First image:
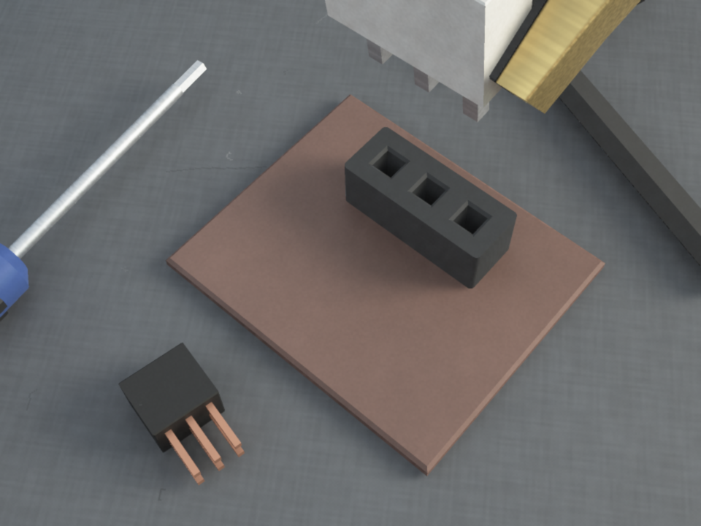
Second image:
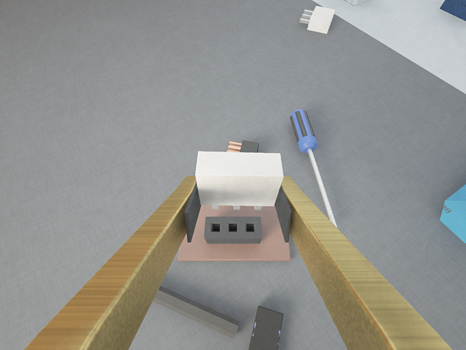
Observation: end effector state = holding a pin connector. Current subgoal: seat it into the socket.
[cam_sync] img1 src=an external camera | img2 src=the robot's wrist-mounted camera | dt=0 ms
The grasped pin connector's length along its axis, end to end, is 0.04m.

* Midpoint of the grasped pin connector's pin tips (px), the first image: (427, 82)
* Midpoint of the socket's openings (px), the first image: (429, 189)
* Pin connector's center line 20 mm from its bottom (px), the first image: (423, 13)
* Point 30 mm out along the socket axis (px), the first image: (437, 105)
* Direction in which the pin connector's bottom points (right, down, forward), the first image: [0.11, 0.45, 0.89]
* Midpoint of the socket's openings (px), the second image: (233, 227)
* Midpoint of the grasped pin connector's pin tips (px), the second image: (236, 206)
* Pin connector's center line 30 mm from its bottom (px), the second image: (238, 176)
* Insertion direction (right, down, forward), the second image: [0.00, 0.51, 0.86]
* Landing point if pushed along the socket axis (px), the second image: (236, 226)
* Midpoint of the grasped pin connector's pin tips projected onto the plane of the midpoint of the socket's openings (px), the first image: (418, 185)

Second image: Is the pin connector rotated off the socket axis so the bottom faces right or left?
Left

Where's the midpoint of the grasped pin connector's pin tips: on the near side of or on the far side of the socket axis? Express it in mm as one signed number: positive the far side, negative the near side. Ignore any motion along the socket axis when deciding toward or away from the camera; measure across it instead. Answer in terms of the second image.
0

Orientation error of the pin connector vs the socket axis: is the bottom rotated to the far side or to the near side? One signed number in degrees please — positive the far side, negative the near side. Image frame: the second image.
-6

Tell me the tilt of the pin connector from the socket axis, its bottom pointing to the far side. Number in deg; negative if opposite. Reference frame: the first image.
4

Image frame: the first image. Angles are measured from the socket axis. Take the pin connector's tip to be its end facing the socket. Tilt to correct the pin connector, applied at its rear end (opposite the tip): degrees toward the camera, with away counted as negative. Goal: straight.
-4°
